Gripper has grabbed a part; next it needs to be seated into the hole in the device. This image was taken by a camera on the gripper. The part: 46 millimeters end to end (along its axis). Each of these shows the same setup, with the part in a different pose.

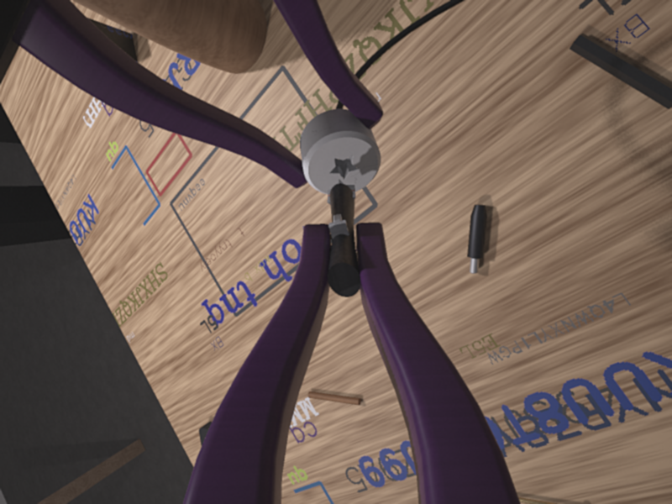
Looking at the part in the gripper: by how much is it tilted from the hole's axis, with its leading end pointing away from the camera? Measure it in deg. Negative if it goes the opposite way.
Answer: +13
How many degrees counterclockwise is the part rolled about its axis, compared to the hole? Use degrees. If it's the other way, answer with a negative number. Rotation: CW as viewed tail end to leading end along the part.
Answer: -27
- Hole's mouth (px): (344, 167)

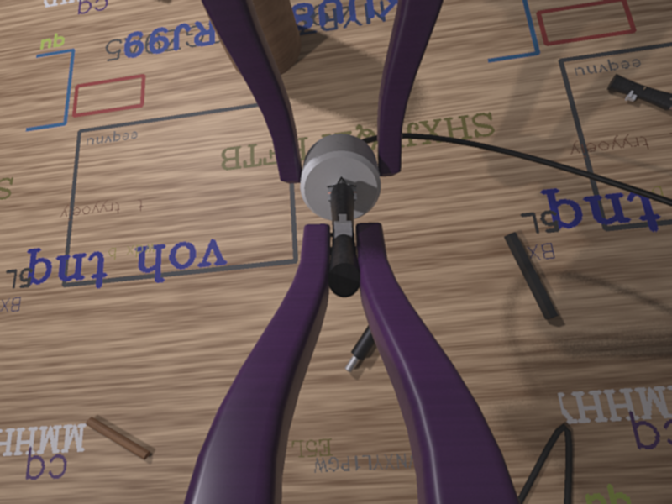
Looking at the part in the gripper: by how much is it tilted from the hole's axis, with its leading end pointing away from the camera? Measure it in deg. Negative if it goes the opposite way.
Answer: 0
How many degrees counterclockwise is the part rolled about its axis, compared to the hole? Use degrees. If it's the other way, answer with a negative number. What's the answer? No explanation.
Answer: 0
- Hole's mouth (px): (341, 190)

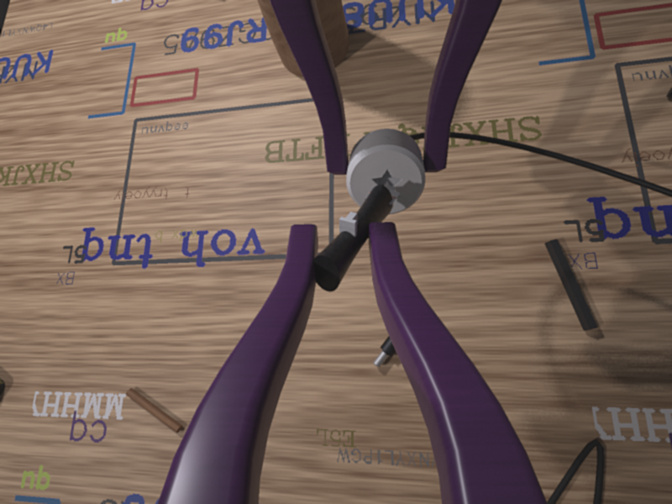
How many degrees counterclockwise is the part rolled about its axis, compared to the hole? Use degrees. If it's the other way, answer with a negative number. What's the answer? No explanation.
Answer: 0
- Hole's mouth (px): (386, 183)

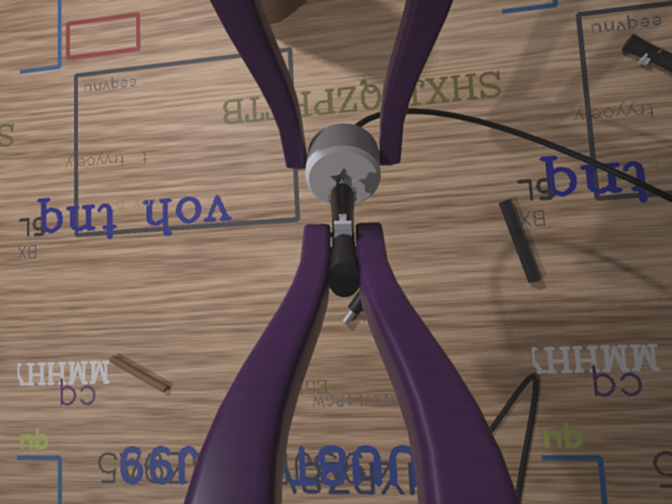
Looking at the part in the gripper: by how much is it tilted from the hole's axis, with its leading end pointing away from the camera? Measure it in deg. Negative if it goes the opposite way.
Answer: +10
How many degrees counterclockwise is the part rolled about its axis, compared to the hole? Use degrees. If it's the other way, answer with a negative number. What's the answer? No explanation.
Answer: +1
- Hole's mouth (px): (344, 180)

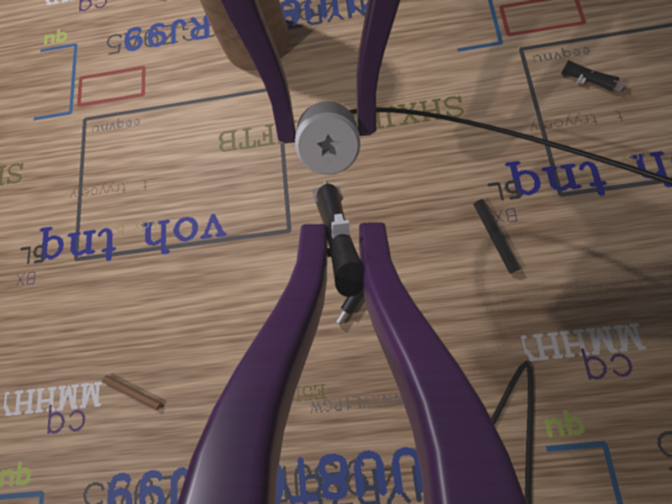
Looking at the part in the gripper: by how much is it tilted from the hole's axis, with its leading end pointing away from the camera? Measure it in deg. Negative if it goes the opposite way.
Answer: 0
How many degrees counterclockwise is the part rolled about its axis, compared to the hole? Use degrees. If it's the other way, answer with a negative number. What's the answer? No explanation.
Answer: 0
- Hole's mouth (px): (328, 146)

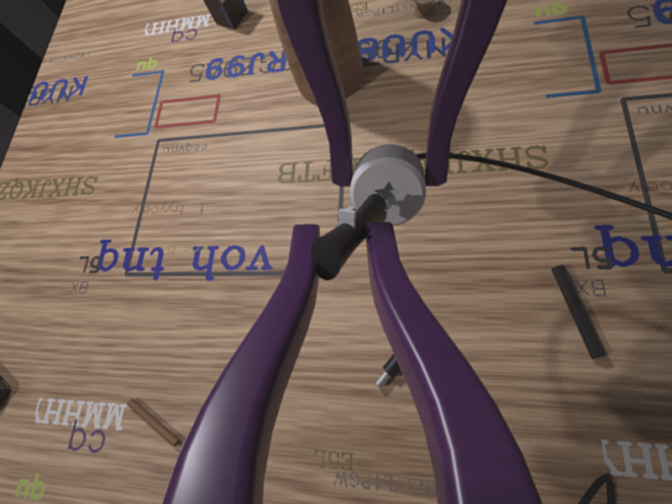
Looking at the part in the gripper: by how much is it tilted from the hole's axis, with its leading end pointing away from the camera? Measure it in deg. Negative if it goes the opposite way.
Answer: +8
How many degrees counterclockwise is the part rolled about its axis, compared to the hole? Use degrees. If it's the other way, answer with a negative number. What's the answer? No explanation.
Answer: 0
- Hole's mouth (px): (388, 195)

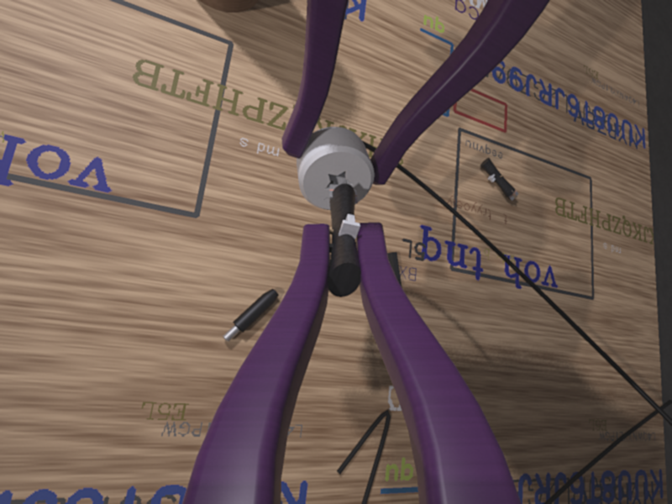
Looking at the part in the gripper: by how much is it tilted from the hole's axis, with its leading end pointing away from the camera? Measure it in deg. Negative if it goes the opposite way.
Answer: +7
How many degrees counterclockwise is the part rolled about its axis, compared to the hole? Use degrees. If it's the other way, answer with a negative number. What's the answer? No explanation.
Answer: +14
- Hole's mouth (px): (338, 182)
